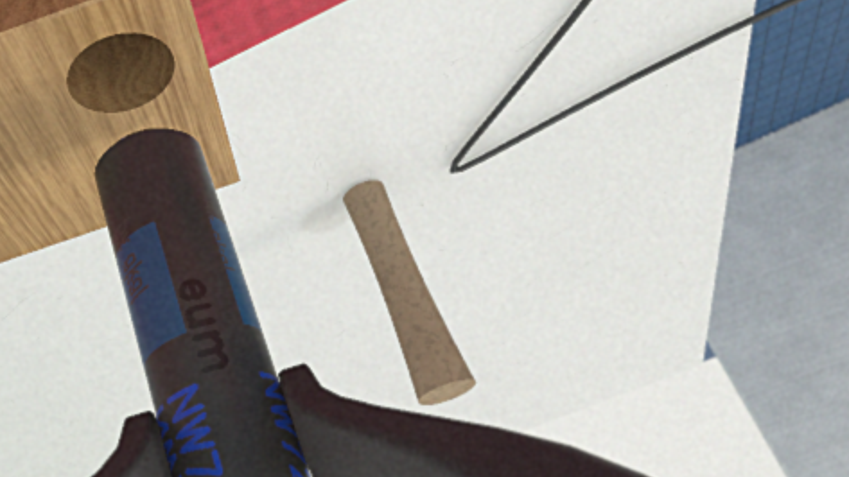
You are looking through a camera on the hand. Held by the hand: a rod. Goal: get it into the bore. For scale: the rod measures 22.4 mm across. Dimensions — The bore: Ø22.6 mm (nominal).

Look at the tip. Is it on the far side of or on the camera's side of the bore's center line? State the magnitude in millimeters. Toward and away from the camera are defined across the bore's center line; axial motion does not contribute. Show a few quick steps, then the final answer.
Tip at x=146, y=158, bore at x=121, y=74
Gap along the axis ≈ 16.8 mm
Pushed straight in, it lands at x=128, y=96
Its miss has a component of 22.5 px away from the camera
Scale that way ≈ 3.28 px/mm
Offset = 22.5 / 3.28 = 6.9 mm
=> 6.9 mm to the far side

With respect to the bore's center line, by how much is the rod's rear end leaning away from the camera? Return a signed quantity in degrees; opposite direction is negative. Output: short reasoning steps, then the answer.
Tip at x=146, y=158
50 mm back along its center line: x=211, y=377
If it were straight, that would be at x=210, y=379
The difference has a component of 1.6 px towards the camera
At about 2.07 px/mm, that's 1.6 / 2.07 = 0.8 mm
Its rear end leans asin(0.8 / 50) = 1° that way, so its tip points away from the camera
=> -1
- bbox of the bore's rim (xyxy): [66, 32, 174, 112]
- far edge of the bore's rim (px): x=131, y=109
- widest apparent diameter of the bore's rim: 110 px
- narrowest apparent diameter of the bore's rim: 76 px
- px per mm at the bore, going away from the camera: 3.4
